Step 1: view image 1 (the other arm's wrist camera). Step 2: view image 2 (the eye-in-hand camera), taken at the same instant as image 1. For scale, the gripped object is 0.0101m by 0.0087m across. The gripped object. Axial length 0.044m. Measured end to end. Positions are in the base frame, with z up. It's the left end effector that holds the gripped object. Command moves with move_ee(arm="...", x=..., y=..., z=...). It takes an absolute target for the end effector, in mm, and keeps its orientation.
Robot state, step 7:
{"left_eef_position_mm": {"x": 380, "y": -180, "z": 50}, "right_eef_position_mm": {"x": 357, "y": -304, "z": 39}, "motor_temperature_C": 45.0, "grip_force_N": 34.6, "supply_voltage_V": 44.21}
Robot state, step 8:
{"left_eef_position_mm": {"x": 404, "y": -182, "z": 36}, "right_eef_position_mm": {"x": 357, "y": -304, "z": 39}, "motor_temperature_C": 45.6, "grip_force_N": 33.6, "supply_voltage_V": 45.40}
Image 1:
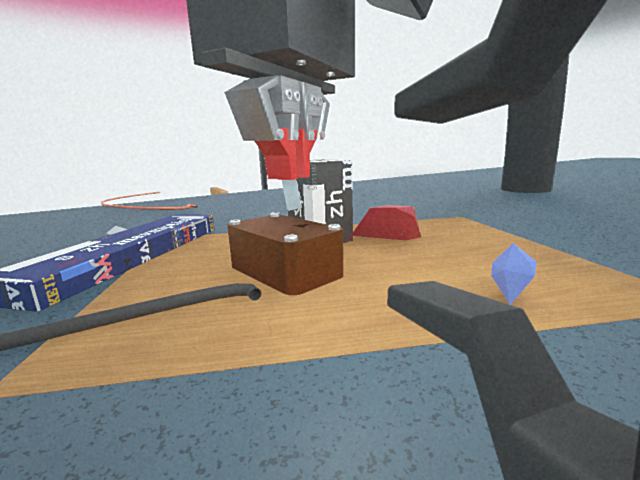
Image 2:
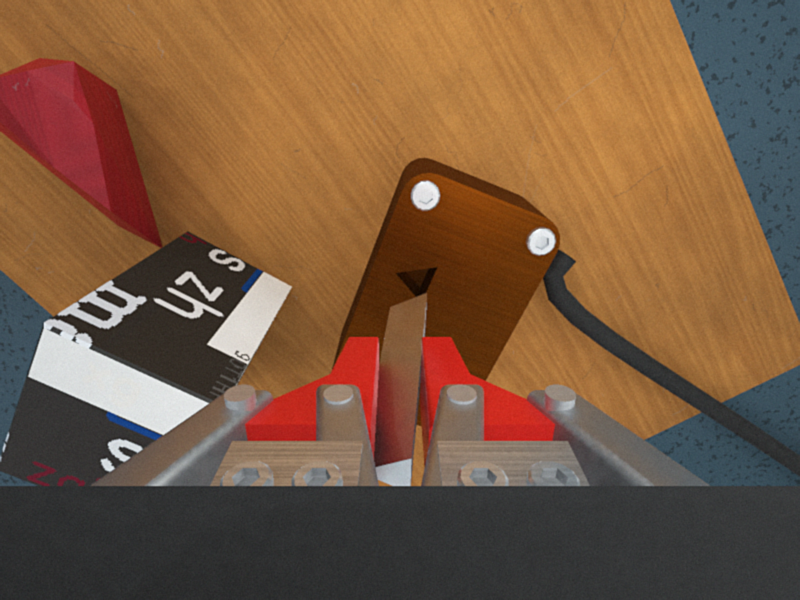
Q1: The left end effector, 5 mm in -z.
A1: move_ee(arm="left", x=404, y=-182, z=31)

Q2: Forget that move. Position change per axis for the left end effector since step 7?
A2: {"x": 24, "y": -2, "z": -14}
